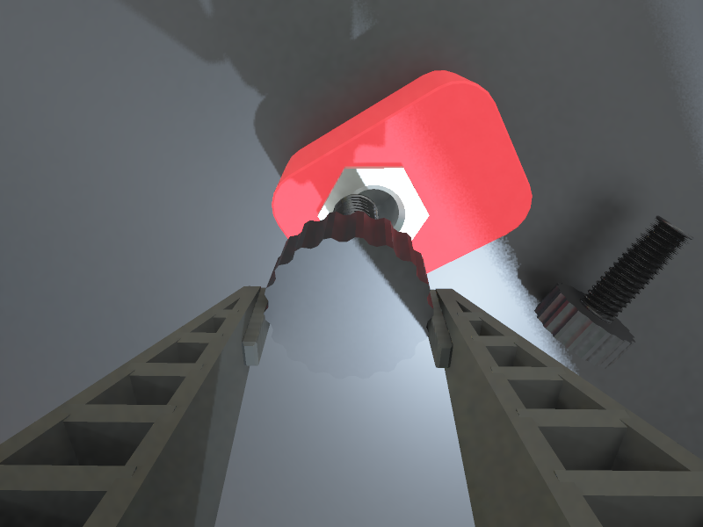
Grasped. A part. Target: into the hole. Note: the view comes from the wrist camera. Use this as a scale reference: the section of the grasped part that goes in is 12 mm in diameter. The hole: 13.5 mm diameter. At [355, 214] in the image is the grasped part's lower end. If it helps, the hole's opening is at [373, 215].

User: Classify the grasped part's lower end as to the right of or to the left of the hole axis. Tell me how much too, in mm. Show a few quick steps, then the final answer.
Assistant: Tip at [355, 214], hole at [373, 215]
Gap along the axis ≈ 0.4 mm
Pushed straight in, it lands at [355, 214]
Its miss has a component of 17.6 px left
Scale that way ≈ 3.87 px/mm
Offset = 17.6 / 3.87 = 4.5 mm
Final answer: left, 4.5 mm
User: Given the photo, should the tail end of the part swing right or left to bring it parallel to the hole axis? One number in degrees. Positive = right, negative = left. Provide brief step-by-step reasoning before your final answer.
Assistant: Tip at [355, 214]
30 mm back along its center line: [351, 270]
If it were straight, that would be at [356, 270]
The difference has a component of 5.5 px left
At about 5.01 px/mm, that's 5.5 / 5.01 = 1.1 mm
Its tail end leans asin(1.1 / 30) = 2° that way, so its tip points right
Final answer: 2
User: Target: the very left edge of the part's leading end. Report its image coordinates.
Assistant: [333, 216]
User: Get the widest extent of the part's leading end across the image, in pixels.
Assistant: 45 px
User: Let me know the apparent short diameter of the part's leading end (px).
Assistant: 41 px
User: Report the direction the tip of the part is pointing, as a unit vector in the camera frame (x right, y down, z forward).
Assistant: [0.04, -0.46, 0.88]
